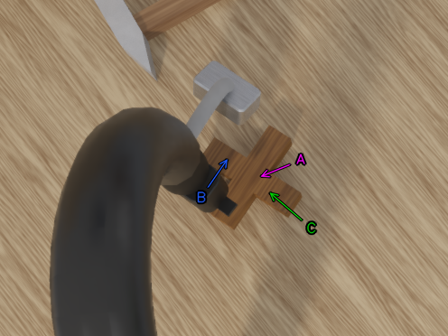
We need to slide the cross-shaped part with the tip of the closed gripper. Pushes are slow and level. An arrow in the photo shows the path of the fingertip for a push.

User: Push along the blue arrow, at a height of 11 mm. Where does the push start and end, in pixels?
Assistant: From (207, 187) to (226, 160)

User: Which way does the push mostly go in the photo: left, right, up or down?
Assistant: up

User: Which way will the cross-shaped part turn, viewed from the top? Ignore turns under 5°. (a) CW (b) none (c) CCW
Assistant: a
